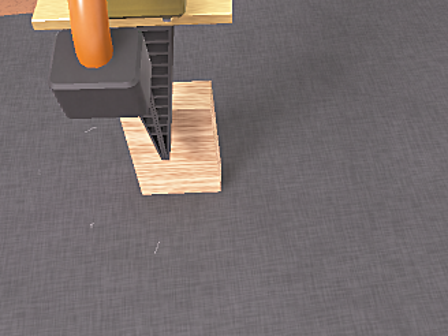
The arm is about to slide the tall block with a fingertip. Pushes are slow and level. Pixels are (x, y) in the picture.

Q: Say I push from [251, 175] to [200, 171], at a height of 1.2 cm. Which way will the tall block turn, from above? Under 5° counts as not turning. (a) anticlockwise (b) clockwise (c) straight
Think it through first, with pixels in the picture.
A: In the picture, it goes mostly left.
The center of mass is at [174, 141]. Projected to the push's height, it's at [180, 169].
The push's line passes through the center of mass.
Pushing left, through the center of mass, slides it with almost no turn.
Answer: c
